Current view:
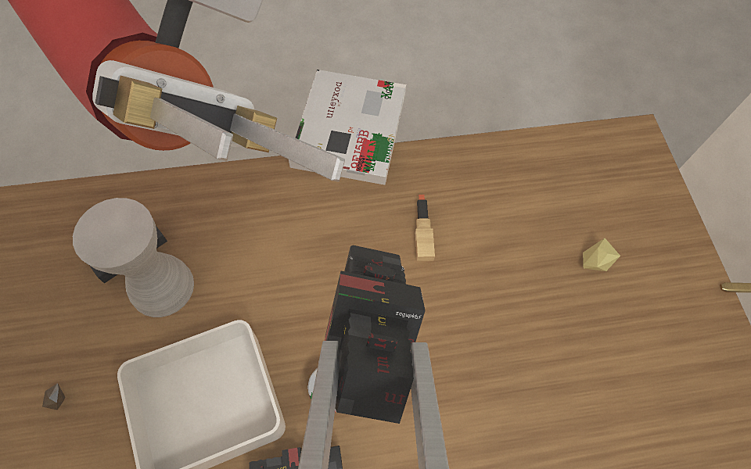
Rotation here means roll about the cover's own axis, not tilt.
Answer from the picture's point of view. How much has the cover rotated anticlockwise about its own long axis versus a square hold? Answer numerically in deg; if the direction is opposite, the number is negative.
-12

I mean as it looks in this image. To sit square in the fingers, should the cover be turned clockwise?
no
